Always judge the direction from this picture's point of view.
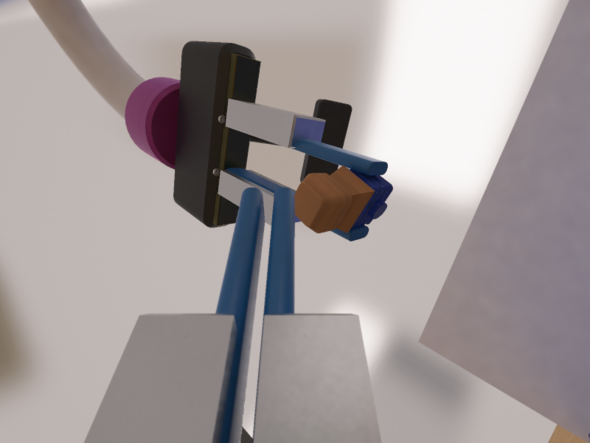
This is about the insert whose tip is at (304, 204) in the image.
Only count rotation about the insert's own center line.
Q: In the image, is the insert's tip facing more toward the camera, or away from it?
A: Toward

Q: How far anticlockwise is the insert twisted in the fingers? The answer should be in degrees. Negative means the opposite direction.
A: -18

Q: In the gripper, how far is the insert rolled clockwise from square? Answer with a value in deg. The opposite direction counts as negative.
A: 18
